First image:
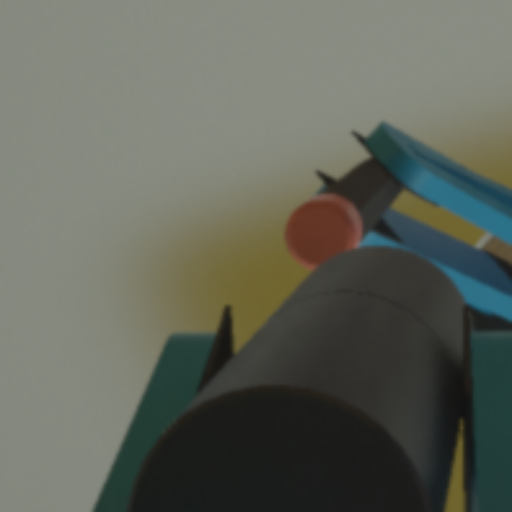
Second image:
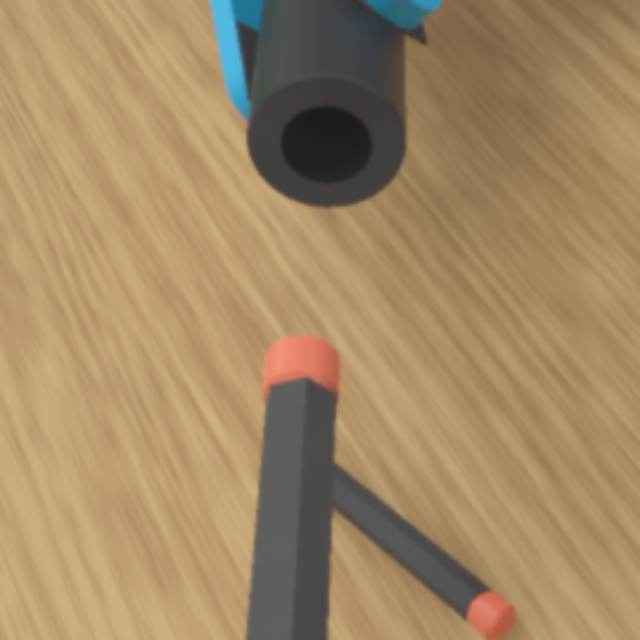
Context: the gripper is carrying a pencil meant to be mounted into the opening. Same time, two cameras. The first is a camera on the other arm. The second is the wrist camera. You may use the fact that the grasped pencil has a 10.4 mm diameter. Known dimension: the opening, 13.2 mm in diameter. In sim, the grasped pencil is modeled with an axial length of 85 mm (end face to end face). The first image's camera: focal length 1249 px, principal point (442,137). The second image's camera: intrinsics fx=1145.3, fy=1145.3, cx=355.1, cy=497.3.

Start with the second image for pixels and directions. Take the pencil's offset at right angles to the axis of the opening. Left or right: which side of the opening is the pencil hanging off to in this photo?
left

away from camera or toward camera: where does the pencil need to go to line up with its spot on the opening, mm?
toward camera, 14.3 mm

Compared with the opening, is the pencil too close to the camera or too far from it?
Too far

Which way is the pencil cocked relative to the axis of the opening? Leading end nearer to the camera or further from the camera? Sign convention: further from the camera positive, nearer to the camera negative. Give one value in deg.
0.0
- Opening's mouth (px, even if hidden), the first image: (379,339)
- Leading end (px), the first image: (319,236)
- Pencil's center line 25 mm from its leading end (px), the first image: (345,211)
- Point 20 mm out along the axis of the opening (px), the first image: (397,303)
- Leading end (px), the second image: (303,356)
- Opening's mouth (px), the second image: (326,145)
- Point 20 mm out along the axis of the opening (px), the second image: (321,238)
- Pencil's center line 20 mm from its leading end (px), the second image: (296,468)
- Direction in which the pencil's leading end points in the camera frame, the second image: [0.02, -0.80, 0.60]
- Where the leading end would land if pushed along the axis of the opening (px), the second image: (311,223)
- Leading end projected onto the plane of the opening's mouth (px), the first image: (279,275)
